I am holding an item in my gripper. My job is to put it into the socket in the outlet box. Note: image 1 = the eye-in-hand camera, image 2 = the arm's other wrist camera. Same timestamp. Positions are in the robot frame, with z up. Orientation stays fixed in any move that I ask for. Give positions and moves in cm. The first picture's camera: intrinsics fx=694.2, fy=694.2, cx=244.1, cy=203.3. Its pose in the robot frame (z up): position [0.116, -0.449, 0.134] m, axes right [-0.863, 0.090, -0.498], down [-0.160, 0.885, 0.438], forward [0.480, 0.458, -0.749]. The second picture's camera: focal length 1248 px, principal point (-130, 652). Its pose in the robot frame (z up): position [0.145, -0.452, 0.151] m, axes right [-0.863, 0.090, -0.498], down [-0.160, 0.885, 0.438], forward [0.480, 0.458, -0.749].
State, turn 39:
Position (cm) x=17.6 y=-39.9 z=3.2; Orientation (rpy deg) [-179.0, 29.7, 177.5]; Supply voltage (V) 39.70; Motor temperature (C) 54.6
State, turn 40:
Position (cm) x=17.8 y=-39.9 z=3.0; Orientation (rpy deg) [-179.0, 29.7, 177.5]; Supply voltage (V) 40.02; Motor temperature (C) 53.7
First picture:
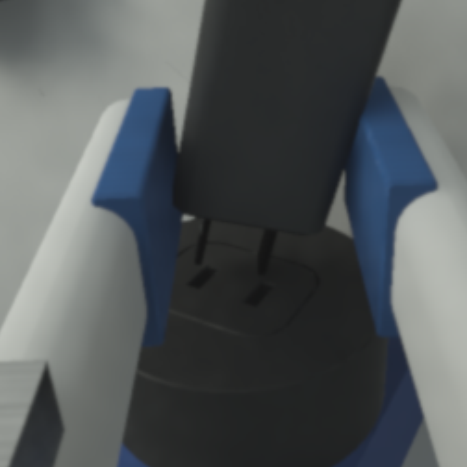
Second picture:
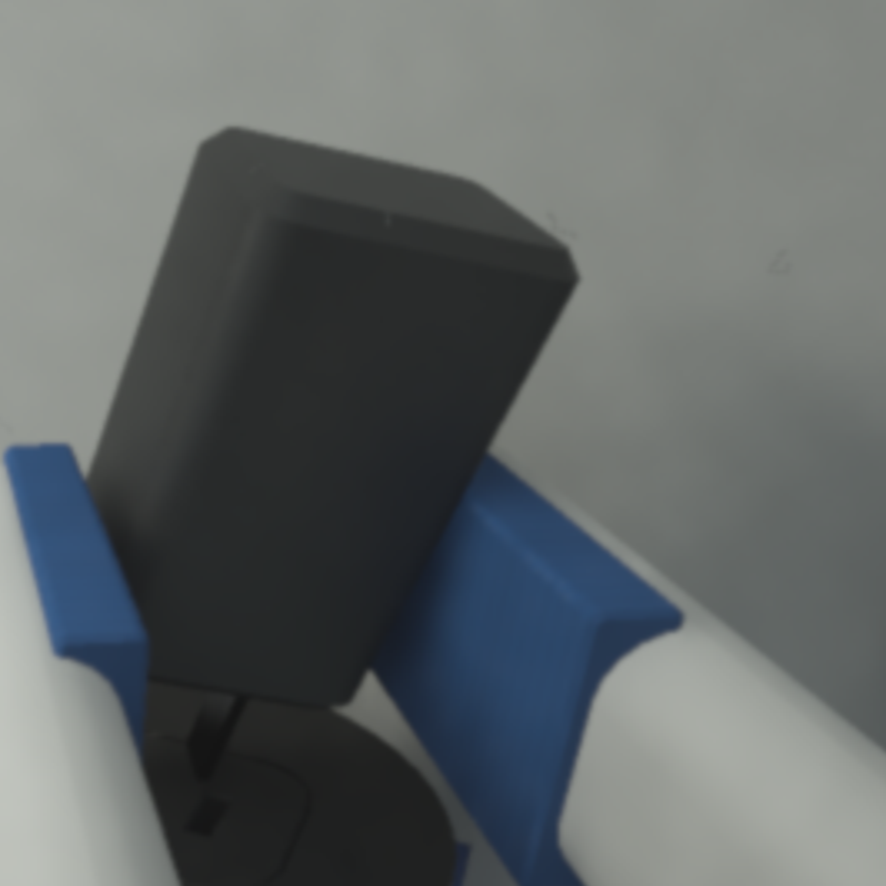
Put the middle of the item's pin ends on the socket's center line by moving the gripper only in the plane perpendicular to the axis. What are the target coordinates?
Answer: x=17.5 y=-39.9 z=3.4

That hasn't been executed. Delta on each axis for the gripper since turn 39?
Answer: x=0.2 y=0.0 z=-0.2
